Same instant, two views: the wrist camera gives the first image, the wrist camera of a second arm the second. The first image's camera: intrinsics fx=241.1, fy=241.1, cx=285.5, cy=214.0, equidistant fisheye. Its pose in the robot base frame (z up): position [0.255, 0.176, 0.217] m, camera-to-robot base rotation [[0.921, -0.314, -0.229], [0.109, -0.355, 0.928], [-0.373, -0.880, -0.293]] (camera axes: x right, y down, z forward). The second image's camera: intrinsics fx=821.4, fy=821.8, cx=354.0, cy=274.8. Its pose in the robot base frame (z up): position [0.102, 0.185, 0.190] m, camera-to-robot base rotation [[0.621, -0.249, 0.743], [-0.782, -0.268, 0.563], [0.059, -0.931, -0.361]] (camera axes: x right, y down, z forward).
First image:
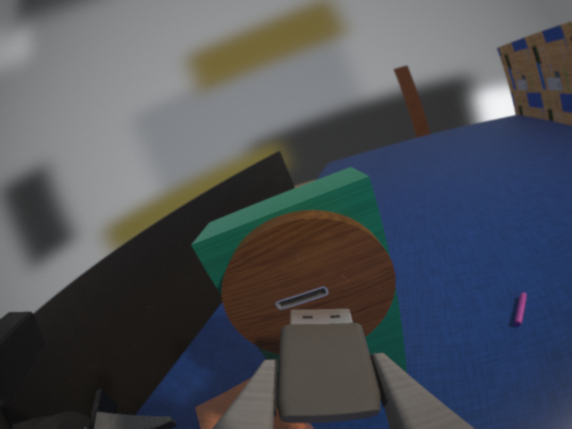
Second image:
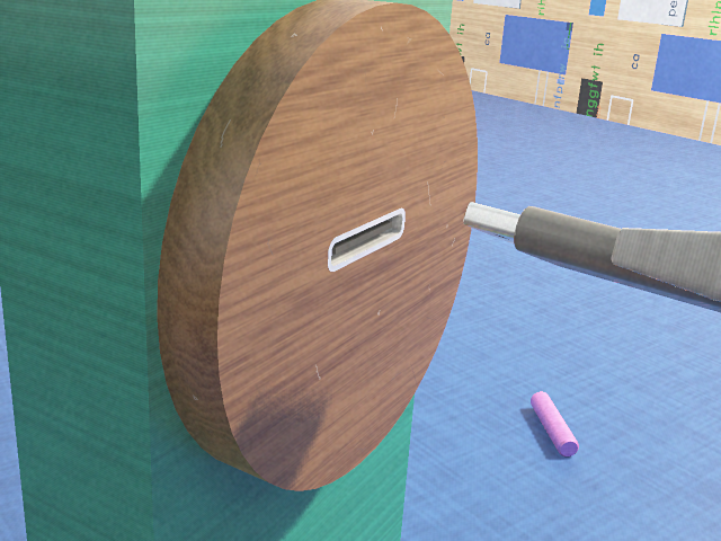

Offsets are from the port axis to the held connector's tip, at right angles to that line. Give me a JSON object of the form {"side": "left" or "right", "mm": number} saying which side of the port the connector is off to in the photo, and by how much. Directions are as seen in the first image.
{"side": "right", "mm": 7.7}

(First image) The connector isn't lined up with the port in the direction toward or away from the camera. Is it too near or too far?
Too near

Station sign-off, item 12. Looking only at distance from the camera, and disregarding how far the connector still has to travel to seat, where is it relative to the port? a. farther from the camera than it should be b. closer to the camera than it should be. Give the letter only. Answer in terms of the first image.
b

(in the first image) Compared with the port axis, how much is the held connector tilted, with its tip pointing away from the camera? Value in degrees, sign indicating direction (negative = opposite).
-2

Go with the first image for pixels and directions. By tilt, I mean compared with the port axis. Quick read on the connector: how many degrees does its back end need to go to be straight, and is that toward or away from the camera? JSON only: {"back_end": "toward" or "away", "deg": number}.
{"back_end": "toward", "deg": 2}

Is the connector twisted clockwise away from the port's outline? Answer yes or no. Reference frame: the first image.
Yes

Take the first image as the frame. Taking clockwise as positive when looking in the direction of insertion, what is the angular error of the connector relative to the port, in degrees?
22°
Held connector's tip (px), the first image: x=320, y=312
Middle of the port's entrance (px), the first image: x=301, y=298
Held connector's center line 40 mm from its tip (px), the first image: x=328, y=394
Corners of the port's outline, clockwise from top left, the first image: x=276, y=302, x=324, y=287, x=326, y=293, x=279, y=308
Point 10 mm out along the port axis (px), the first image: x=302, y=311
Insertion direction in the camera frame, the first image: [0.00, -0.32, 0.95]
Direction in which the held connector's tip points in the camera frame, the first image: [0.03, -0.36, 0.93]
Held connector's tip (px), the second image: x=490, y=223
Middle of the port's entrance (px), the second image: x=369, y=238
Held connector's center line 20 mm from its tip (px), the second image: x=595, y=251
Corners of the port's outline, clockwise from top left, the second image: x=331, y=244, x=402, y=212, x=401, y=232, x=330, y=267
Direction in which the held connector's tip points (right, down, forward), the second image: [-0.82, -0.28, 0.50]
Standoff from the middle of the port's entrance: 20.5 mm
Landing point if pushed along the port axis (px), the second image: x=394, y=202
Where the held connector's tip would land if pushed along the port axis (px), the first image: x=315, y=285

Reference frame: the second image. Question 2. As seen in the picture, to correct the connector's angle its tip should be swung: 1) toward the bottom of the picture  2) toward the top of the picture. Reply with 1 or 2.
1

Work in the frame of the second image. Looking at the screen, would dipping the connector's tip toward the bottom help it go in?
Yes
